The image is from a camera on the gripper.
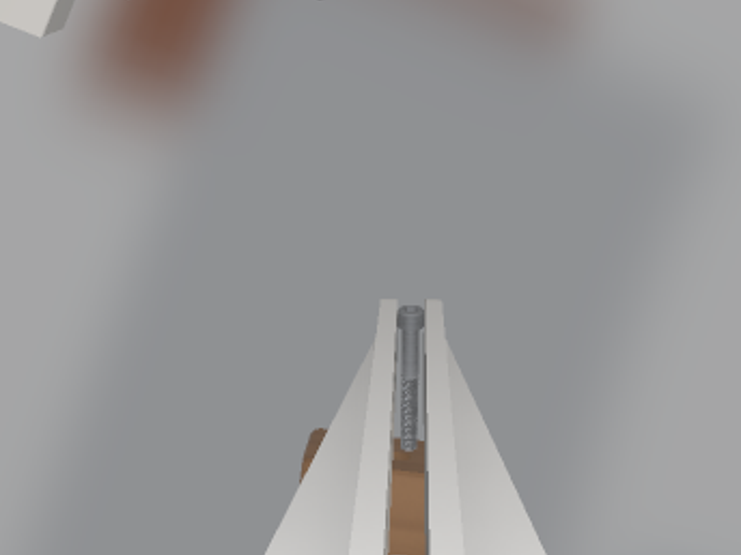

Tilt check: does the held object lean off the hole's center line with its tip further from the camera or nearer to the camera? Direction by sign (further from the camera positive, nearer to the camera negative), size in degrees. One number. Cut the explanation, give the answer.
13
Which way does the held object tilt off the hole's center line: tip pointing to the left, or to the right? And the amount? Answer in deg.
right, 6°
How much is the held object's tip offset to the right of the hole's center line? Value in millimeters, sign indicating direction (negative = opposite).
1
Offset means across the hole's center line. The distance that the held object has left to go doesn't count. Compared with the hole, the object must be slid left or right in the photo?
Left
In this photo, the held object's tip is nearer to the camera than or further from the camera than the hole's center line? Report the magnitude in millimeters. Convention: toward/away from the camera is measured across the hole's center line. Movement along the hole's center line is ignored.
nearer, 3 mm
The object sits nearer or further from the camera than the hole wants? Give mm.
Nearer, 3 mm.
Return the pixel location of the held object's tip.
[408, 447]
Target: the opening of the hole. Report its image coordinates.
[398, 456]
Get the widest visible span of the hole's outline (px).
25 px
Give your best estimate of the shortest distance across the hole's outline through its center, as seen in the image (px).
8 px
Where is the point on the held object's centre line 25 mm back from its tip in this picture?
[411, 311]
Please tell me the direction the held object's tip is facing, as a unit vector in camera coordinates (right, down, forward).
[-0.02, 0.98, 0.22]
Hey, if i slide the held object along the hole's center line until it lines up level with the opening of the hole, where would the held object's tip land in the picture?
[406, 462]
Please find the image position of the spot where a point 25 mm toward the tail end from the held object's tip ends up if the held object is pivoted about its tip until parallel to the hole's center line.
[426, 303]
